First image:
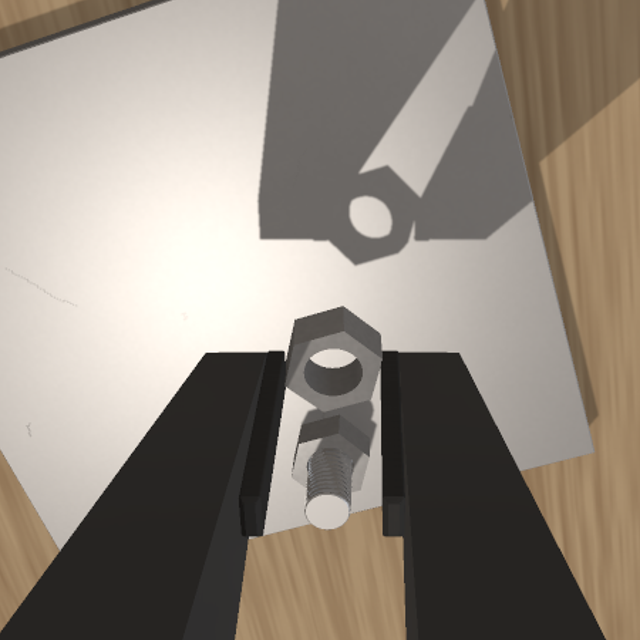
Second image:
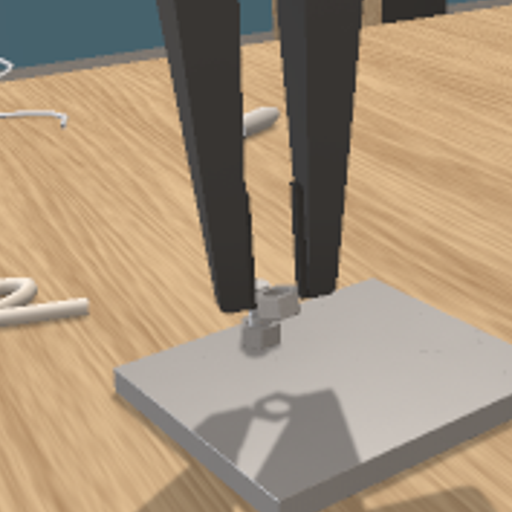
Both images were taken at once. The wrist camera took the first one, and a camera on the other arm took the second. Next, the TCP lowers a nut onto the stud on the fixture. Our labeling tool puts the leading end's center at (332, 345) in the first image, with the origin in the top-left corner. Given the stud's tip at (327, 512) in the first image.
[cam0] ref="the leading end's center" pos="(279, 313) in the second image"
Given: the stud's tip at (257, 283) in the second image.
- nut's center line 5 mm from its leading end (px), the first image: (333, 372)
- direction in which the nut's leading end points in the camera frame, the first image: [-0.04, -0.60, 0.80]
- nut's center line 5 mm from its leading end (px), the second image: (276, 292)
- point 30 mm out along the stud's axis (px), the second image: (250, 168)
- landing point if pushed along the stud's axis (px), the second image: (280, 325)
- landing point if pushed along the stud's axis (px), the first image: (333, 333)
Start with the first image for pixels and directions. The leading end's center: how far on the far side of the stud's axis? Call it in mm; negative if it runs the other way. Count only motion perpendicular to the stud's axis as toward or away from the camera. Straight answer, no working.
-25.2
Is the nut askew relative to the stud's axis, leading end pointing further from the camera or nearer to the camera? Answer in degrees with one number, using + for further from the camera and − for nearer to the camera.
-8
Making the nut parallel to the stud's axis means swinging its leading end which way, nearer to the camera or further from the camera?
further
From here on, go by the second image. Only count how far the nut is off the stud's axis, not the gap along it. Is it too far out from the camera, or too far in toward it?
Too far in toward the camera, 24.8 mm.
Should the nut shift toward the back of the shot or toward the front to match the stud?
Toward the back
